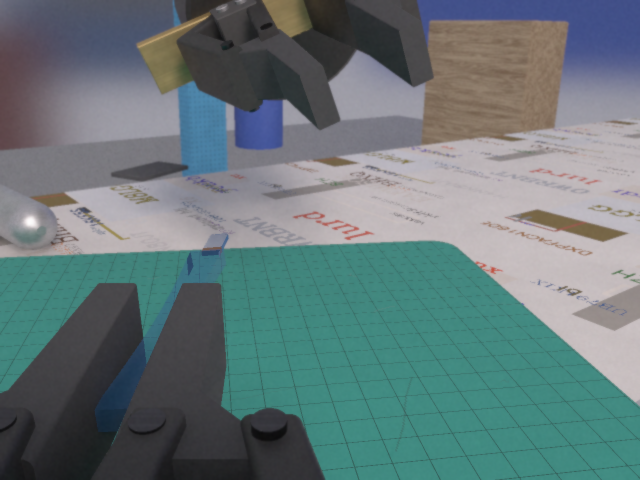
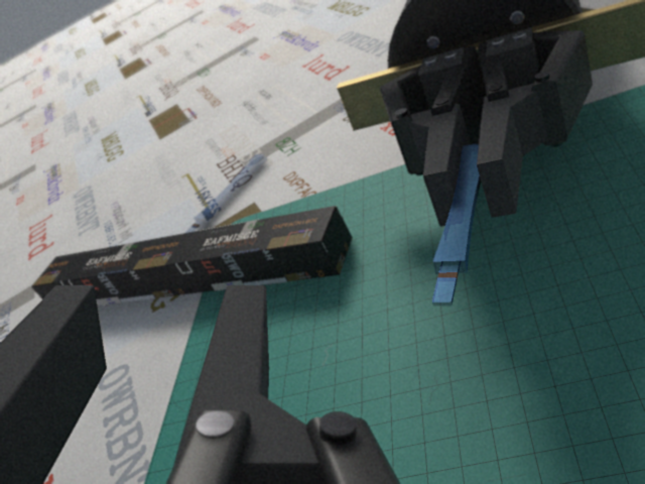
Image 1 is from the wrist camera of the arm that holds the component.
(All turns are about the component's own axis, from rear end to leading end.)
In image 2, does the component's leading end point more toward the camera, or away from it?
Toward
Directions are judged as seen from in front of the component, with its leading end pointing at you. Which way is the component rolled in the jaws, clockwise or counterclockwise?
Clockwise
